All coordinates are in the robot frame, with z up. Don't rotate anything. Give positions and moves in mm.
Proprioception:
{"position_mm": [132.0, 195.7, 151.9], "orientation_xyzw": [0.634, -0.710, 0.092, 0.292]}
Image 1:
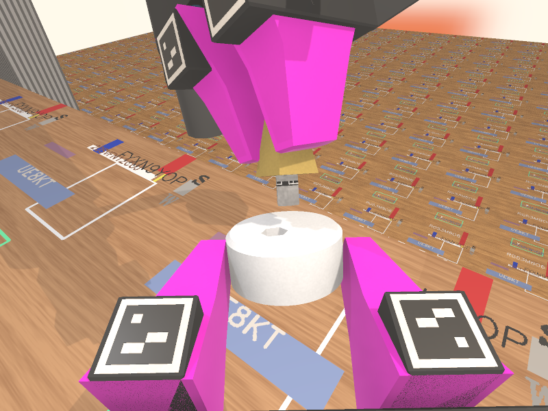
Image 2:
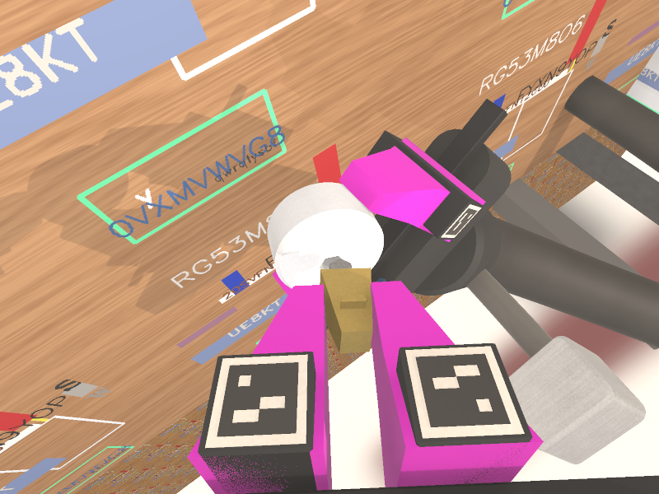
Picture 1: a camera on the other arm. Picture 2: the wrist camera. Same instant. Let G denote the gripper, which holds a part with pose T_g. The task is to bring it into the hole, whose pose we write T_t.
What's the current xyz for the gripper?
[132.0, 195.7, 151.9]
